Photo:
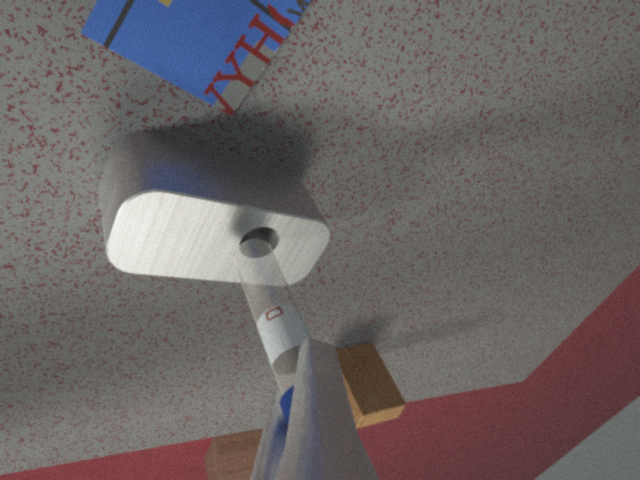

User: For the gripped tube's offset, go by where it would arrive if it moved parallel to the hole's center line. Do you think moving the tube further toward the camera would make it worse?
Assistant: Yes
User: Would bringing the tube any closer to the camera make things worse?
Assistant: Yes
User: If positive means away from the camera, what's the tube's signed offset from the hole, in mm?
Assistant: -5 mm
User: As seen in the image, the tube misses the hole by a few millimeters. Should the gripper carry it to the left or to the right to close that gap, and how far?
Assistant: To the right, 4 mm
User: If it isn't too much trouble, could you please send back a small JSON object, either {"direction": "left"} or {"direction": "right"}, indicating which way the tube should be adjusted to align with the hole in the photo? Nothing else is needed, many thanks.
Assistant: {"direction": "right"}
